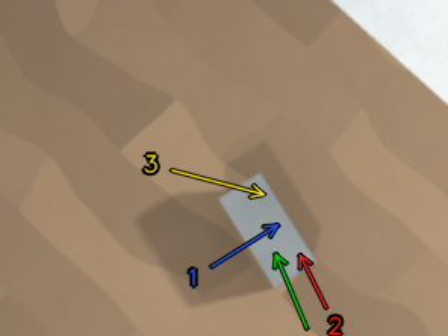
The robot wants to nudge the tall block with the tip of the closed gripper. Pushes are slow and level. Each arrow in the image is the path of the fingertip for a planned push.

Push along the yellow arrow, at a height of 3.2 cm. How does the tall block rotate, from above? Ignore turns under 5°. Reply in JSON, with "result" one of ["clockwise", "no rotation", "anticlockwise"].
{"result": "clockwise"}
